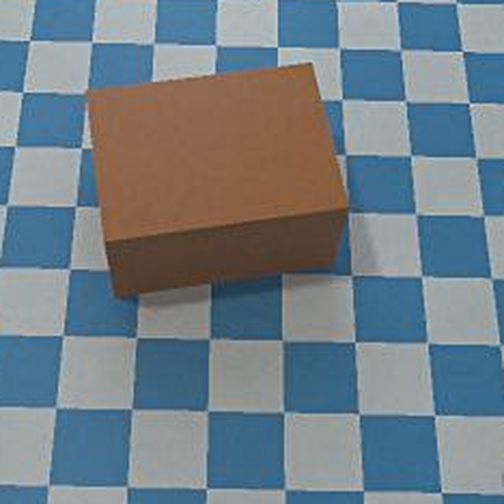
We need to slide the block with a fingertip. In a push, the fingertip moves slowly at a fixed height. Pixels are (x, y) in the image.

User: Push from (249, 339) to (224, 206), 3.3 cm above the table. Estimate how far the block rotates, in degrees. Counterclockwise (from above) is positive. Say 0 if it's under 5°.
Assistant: 0
